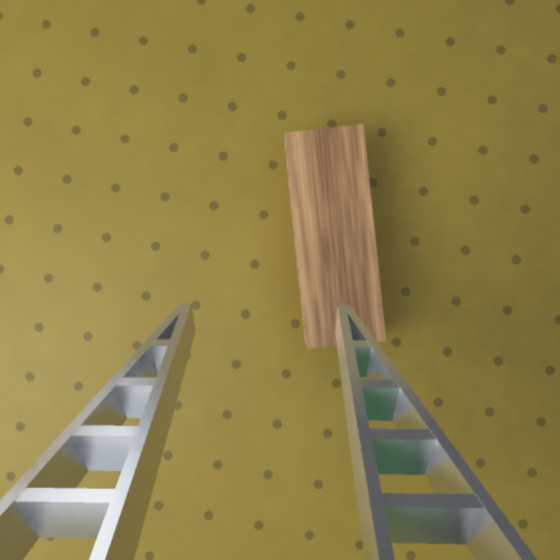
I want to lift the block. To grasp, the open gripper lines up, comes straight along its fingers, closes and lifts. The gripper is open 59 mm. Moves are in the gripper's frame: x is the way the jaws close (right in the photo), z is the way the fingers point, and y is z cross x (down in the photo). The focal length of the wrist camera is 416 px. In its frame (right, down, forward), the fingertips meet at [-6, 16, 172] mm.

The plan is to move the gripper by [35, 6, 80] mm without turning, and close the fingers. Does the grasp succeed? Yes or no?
Yes

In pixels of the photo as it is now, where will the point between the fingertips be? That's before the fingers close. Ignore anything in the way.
[332, 238]
